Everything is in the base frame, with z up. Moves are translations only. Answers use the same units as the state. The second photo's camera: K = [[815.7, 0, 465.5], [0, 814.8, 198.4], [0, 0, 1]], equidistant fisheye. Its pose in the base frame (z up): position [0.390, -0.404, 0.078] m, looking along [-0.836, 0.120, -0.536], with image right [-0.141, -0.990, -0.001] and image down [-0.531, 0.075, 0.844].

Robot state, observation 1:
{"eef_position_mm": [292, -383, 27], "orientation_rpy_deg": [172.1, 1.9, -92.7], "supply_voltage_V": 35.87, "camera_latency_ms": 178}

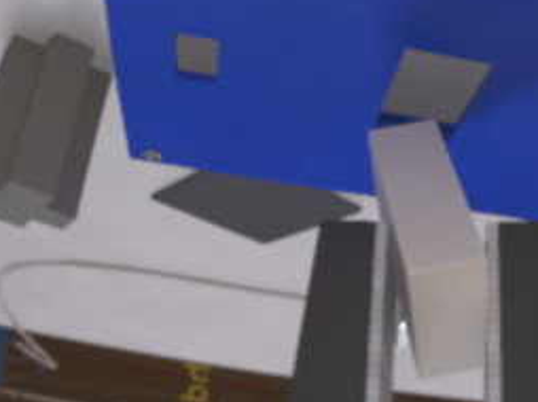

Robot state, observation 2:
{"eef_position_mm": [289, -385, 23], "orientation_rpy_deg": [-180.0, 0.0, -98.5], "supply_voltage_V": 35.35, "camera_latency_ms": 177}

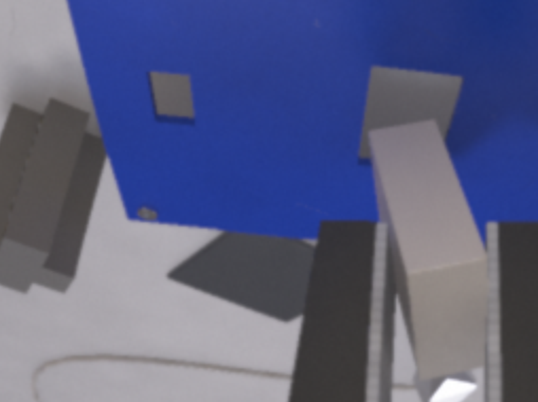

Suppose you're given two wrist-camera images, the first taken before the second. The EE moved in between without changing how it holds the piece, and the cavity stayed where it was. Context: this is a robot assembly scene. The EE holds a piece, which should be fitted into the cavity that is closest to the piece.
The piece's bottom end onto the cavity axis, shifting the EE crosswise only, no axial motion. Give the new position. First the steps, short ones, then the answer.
Now at [289, -385, 23]
Move by [3, 0, 0]
x: 289 + 3 = 292
y: -385 + 0 = -385
z: 23 + 0 = 23
Answer: [292, -385, 23]

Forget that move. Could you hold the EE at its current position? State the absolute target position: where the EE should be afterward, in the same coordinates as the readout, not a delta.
[289, -385, 23]

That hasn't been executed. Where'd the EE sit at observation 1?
[292, -383, 27]
